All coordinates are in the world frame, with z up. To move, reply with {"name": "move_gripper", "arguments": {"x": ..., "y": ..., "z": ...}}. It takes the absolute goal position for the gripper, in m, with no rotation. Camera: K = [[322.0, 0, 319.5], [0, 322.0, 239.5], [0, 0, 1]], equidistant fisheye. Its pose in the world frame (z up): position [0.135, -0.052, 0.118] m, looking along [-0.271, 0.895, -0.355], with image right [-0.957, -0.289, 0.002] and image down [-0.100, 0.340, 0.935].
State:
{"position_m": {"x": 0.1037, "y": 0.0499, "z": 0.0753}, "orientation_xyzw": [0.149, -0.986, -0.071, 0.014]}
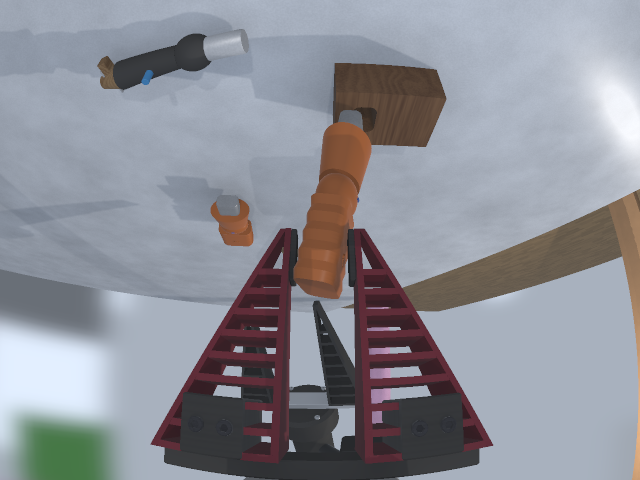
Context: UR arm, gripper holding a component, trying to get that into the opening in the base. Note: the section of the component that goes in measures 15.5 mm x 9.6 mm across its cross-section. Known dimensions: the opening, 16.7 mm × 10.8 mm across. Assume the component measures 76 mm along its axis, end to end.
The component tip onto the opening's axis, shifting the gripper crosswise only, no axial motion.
{"name": "move_gripper", "arguments": {"x": 0.0987, "y": 0.0484, "z": 0.0753}}

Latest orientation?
[0.149, -0.986, -0.071, 0.014]
